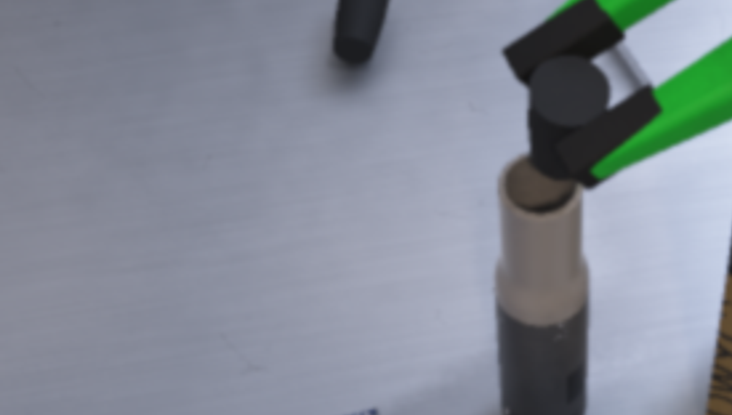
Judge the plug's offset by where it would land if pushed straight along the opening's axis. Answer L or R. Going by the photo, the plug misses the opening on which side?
R
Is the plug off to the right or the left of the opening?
It's off to the right.
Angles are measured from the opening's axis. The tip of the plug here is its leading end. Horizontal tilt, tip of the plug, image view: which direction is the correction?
Right
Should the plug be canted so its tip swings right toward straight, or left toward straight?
Right
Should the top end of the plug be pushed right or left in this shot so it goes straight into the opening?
Left.
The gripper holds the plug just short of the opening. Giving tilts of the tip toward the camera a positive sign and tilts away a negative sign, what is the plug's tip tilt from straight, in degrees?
-8°
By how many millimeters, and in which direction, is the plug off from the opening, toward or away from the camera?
1.7 mm away from the camera
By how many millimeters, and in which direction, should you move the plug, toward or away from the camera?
1.7 mm toward the camera
